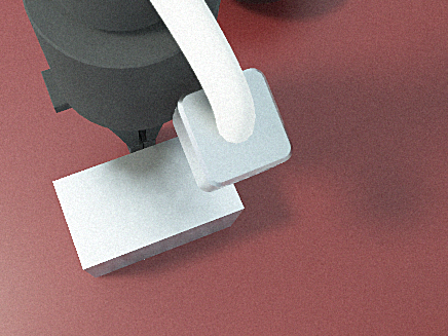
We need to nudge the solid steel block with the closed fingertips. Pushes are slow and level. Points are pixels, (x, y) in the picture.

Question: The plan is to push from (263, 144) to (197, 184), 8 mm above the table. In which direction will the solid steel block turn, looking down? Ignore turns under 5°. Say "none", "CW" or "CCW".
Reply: none
